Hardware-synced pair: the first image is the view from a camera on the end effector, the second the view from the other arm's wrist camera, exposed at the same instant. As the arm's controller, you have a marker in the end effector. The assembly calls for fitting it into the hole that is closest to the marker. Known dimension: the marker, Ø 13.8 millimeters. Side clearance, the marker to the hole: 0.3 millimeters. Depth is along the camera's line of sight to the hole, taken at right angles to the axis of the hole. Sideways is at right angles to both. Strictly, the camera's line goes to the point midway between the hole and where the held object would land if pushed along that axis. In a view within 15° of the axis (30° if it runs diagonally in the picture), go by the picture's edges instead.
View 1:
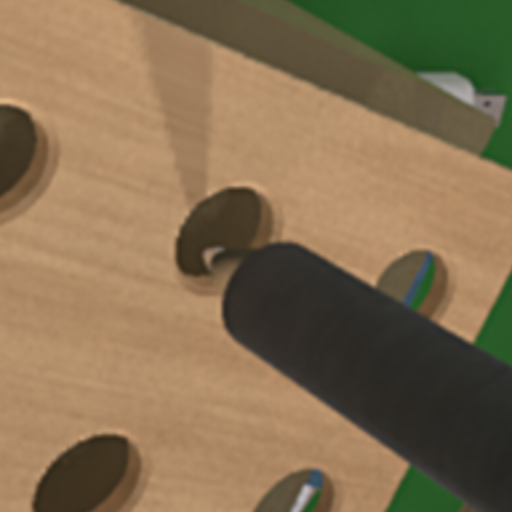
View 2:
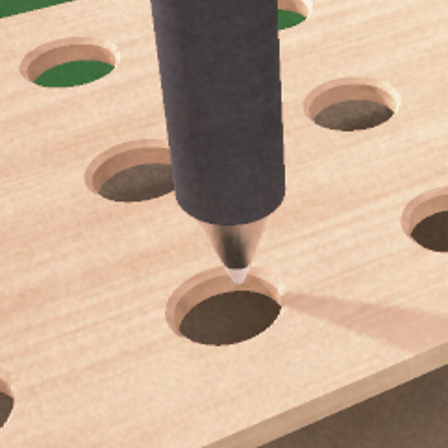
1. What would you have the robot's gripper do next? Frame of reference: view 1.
Tilt the marker's back end 4 degrees down in the image and 6 degrees away from the camera, pivoting on its leading end. Shift the marker 3.0 mm up in the image and 2.1 mm away from the camera. Then guide it straight in.
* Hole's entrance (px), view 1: [229, 239]
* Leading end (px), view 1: [208, 253]
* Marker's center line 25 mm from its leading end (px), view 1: [307, 316]
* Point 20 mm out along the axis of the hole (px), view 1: [309, 303]
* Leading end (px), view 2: [238, 280]
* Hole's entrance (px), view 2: [226, 303]
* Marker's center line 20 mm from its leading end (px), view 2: [229, 172]
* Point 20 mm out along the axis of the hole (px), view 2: [199, 191]
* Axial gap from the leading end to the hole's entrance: 1.2 mm
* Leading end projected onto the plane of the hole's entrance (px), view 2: [240, 287]
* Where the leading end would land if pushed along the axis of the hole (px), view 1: [203, 250]
